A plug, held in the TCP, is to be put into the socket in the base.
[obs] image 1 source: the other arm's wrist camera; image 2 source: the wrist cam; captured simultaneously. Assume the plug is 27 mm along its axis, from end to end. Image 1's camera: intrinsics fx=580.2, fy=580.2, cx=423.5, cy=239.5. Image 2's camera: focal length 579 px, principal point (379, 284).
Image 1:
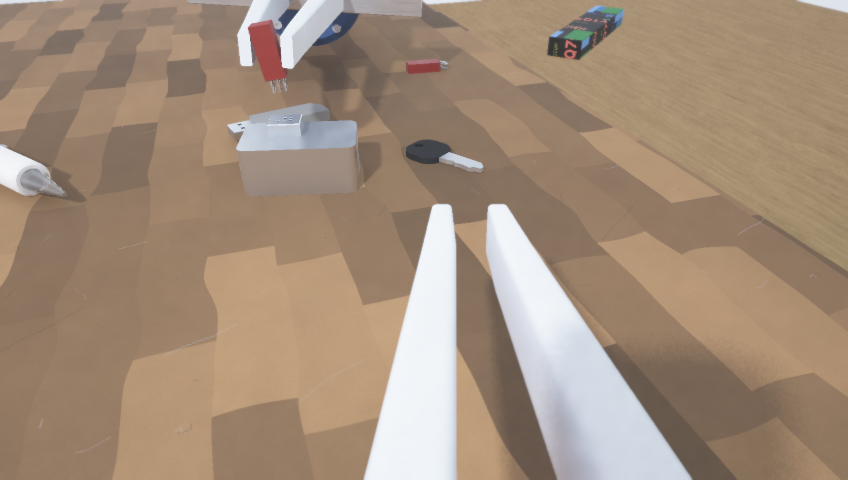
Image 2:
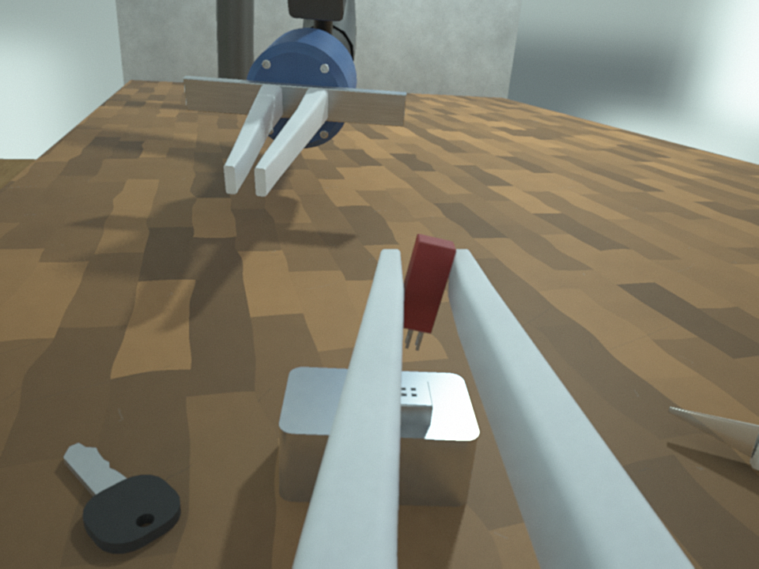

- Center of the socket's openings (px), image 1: (284, 119)
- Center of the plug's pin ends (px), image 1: (281, 90)
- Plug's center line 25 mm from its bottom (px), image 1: (261, 28)
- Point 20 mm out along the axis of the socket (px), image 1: (277, 72)
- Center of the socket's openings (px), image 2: (403, 391)
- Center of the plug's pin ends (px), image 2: (406, 345)
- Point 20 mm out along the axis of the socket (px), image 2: (411, 320)
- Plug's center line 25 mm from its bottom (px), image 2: (434, 250)
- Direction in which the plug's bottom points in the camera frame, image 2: [-0.23, 0.90, 0.38]
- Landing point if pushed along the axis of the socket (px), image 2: (401, 389)
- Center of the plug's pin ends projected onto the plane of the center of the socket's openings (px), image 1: (285, 120)
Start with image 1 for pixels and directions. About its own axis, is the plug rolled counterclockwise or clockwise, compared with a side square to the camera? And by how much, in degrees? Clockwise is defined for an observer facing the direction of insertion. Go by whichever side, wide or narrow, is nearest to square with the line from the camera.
Can't tell exactly from this view: somewhere between 43° clockwise and 11° clockwise. I'd look again from closer, or from another side.
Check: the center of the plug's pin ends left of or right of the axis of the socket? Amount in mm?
Right, 0.2 mm
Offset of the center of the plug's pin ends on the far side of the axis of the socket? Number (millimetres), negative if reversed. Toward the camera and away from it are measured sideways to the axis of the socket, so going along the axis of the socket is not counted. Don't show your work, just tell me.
-1.0
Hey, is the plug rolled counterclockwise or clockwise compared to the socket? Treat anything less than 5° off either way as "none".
none
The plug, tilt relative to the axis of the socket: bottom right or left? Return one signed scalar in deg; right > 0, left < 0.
9
